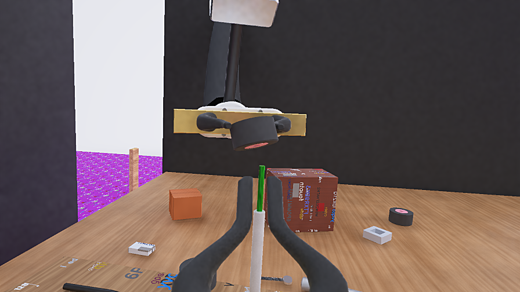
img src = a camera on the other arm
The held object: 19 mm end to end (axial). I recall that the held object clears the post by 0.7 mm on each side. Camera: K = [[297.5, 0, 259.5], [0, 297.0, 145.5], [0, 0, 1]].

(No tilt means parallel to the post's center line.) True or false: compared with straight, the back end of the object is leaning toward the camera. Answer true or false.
false

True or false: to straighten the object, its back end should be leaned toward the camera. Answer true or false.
true

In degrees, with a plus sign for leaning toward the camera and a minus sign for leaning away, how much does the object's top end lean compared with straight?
-14.7°

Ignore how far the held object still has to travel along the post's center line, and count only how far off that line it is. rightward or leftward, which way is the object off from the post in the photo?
leftward

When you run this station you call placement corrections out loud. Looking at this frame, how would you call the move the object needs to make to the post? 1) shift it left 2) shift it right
2

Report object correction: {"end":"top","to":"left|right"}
{"end":"top","to":"right"}
